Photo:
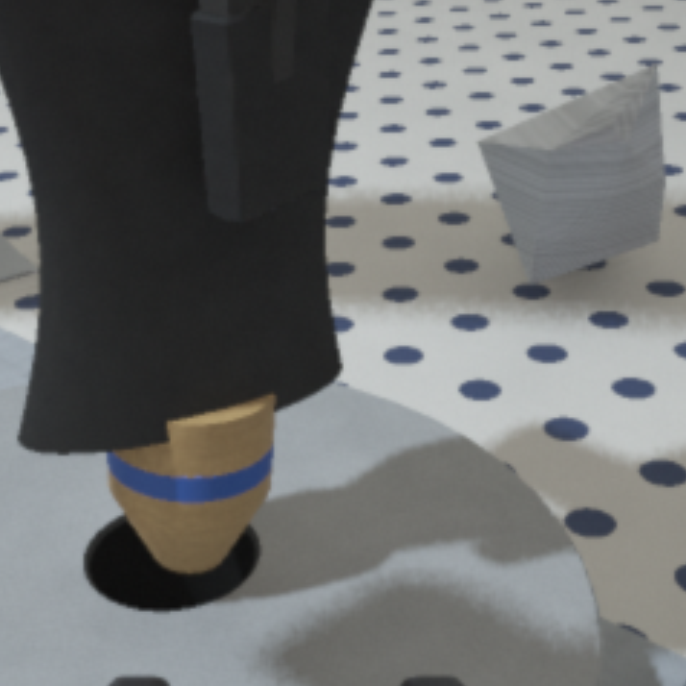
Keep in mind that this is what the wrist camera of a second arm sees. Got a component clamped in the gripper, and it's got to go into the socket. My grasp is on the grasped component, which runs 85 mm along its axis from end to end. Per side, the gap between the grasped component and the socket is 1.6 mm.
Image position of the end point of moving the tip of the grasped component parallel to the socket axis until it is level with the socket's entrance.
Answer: (191, 566)
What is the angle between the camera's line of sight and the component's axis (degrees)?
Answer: 54°
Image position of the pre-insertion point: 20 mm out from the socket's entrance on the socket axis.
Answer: (158, 456)
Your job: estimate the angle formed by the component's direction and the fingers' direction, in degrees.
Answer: 7°
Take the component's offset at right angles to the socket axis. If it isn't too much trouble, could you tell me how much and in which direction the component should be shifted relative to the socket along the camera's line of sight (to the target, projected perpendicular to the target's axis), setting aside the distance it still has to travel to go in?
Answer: 4.4 mm away from the camera
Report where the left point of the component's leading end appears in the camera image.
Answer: (154, 552)
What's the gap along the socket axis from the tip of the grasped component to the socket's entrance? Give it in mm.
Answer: 3.2 mm
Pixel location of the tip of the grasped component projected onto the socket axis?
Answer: (169, 538)
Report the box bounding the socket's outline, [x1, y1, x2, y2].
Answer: [88, 504, 254, 607]
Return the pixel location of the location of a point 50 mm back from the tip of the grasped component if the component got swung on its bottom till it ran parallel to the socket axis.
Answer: (156, 266)
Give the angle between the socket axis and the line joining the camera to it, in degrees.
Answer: 53°
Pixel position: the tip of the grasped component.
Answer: (189, 551)
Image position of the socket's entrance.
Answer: (171, 553)
